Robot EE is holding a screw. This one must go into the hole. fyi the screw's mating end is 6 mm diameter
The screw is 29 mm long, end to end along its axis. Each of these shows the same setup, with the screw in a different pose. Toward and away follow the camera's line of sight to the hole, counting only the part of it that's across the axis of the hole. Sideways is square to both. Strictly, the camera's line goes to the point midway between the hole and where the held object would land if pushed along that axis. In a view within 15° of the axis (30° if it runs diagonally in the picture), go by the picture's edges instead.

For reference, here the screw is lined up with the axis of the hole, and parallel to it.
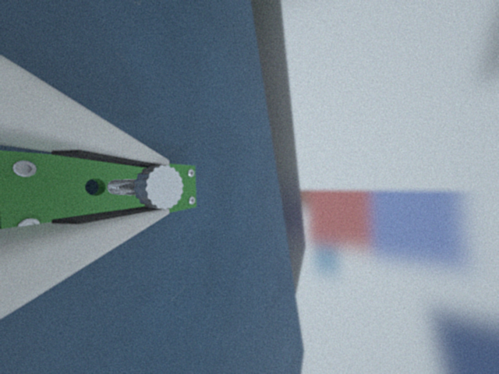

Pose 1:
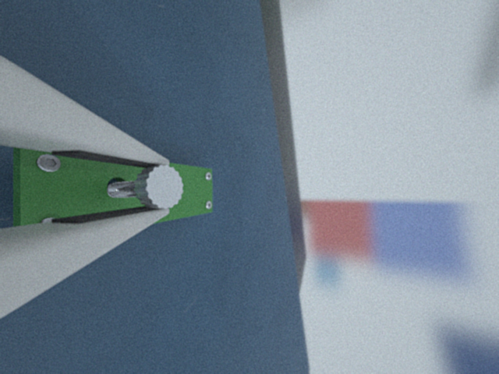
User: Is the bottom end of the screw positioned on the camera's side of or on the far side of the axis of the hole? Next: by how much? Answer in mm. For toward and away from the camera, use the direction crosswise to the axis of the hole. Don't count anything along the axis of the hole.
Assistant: camera's side, 1.2 mm
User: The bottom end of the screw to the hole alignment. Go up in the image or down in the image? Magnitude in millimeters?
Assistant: up, 1.5 mm

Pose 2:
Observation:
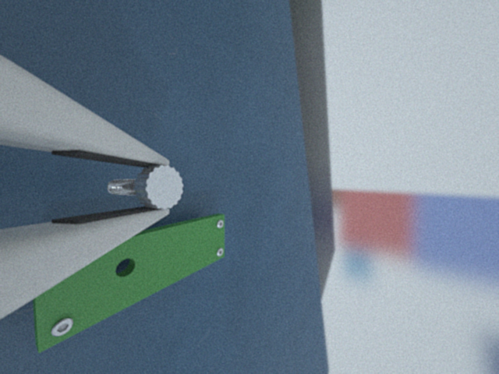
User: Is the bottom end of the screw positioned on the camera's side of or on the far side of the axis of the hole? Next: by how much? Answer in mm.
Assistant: camera's side, 22.7 mm
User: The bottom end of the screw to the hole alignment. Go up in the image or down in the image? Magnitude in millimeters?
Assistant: down, 26.1 mm
